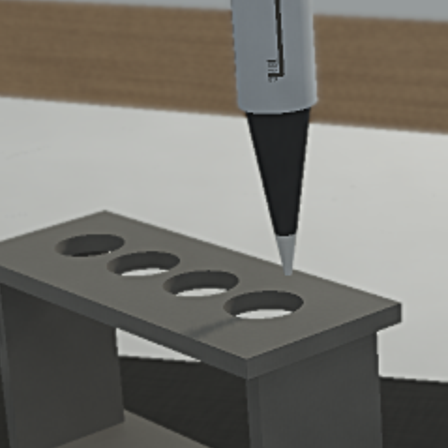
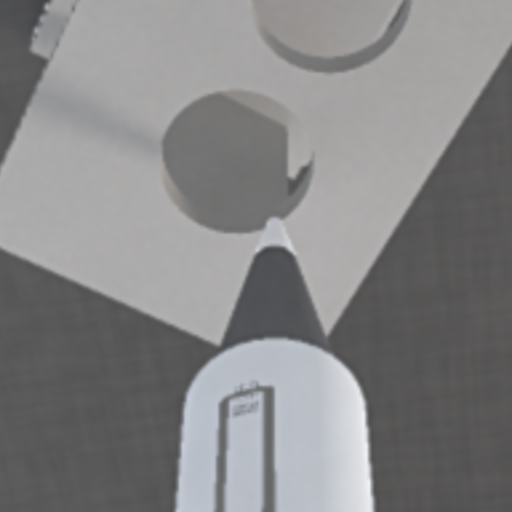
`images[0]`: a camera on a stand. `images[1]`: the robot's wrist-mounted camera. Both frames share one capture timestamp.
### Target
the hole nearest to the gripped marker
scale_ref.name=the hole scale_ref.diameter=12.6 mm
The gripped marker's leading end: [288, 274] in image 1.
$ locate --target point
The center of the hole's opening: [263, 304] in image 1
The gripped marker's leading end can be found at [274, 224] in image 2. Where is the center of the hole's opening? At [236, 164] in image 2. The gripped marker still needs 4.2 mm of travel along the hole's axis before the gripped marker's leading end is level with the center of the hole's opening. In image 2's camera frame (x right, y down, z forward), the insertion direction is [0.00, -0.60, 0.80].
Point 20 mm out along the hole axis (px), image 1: [254, 181]
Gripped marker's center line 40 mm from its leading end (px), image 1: [272, 21]
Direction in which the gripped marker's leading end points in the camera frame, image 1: [0.10, 0.94, 0.33]
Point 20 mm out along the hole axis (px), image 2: [231, 287]
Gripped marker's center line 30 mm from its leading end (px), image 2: [274, 439]
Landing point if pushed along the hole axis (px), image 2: [274, 200]
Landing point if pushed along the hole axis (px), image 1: [289, 299]
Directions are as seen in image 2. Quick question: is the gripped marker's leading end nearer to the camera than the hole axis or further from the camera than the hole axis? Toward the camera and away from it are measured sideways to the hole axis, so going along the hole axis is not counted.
Further
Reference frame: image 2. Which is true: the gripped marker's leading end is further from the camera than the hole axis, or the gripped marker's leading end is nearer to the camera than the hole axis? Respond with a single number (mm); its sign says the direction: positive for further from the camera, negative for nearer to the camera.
3
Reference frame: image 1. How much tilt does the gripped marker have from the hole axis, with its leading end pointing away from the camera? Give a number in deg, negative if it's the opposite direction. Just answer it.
0
